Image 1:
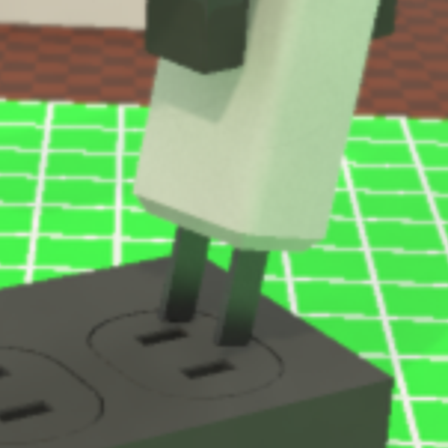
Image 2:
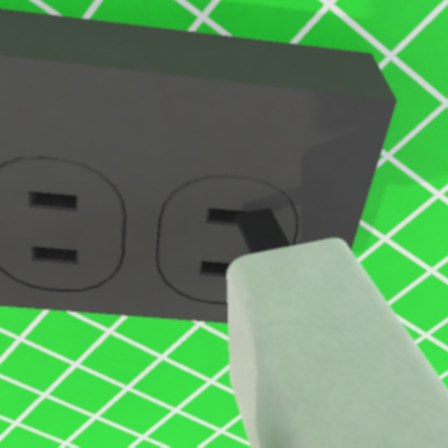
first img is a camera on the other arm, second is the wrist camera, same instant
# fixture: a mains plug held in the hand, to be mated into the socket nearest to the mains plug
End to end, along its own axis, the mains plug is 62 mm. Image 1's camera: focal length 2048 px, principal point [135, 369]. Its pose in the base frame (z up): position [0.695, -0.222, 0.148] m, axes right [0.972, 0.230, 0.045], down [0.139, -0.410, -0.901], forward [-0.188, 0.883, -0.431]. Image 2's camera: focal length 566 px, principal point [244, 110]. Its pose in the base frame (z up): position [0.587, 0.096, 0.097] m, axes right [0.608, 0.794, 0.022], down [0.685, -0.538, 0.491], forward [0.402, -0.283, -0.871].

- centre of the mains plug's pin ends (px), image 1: [202, 333]
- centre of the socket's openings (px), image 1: [184, 352]
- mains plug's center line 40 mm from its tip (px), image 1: [258, 70]
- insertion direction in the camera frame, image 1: [-0.05, 0.90, 0.43]
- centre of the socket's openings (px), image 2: [226, 244]
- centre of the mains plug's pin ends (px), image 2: [252, 242]
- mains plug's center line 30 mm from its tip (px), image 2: [316, 379]
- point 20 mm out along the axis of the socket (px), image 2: [225, 335]
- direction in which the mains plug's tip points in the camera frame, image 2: [-0.28, -0.41, 0.87]
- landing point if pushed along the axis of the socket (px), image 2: [252, 237]
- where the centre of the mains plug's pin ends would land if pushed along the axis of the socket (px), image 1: [201, 341]
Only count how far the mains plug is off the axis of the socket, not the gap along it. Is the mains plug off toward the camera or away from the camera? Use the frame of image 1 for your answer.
away from the camera
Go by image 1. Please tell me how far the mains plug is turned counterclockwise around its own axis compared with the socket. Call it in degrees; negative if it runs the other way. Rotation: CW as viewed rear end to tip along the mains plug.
7.7
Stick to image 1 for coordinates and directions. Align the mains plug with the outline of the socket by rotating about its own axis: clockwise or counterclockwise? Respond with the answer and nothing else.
clockwise
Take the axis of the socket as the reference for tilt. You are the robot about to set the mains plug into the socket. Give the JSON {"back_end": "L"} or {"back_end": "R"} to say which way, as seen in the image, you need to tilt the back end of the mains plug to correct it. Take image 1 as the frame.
{"back_end": "L"}
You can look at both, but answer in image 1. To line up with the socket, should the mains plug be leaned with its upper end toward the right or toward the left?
Its upper end should be leaned toward the left.
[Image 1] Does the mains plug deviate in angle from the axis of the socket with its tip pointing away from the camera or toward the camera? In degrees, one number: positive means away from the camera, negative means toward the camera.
-12.8
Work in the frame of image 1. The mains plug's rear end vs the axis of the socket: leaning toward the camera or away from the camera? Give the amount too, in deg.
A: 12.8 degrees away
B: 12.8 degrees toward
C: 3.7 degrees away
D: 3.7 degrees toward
A
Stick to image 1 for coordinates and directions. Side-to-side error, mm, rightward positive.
2.4 mm
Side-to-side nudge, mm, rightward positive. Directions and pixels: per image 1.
-2.4 mm
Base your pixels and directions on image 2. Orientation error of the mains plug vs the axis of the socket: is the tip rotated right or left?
left
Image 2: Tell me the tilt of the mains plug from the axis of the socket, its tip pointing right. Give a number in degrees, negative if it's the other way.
-14.8
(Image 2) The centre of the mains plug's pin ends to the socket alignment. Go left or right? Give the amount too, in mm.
left, 4.8 mm
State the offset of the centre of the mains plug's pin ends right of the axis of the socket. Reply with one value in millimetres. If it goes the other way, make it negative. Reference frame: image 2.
4.8
